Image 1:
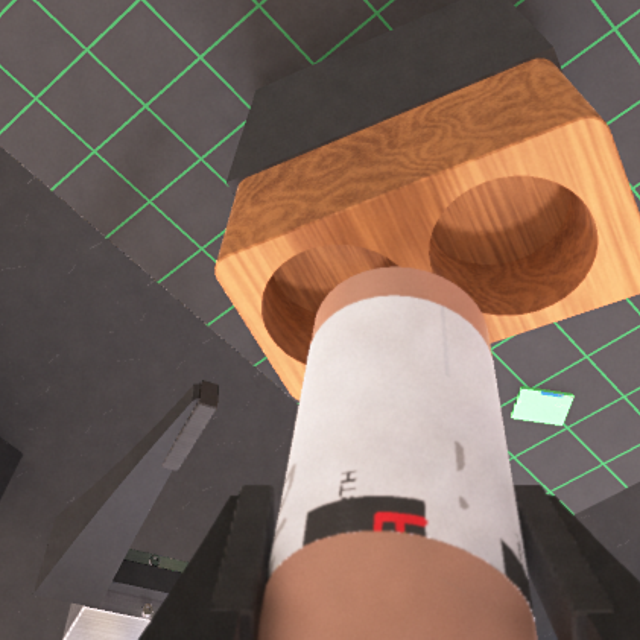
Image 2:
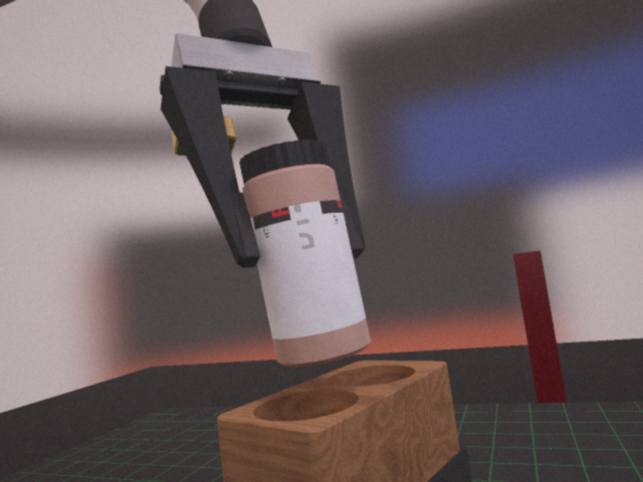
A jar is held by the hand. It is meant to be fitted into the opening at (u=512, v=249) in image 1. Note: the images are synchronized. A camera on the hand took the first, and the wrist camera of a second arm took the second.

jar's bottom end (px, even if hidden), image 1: x=399, y=334
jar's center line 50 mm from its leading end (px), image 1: x=397, y=501
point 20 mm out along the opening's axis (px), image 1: x=530, y=293
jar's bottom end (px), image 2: x=324, y=353
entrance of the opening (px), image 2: x=371, y=374
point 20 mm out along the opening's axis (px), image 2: x=366, y=338
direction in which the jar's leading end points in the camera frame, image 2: [0.21, 0.98, -0.06]
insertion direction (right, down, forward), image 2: [0.13, 0.99, -0.10]
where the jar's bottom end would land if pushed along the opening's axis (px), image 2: x=329, y=392
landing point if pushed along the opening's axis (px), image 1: x=394, y=289
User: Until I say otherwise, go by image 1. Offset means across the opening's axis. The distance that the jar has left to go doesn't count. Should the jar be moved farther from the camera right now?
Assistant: No
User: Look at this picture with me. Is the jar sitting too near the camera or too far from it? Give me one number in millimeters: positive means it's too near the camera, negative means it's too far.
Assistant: -6 mm
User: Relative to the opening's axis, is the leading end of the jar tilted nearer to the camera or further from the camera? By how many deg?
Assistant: further, 2°
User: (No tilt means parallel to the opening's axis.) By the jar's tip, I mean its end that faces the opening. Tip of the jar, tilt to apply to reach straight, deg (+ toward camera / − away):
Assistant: 2°
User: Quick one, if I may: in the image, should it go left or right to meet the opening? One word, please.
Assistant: right
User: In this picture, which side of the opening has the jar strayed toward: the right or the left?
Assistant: It has strayed toward the left.
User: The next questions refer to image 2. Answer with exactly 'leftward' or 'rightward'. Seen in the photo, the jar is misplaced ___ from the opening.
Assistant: leftward
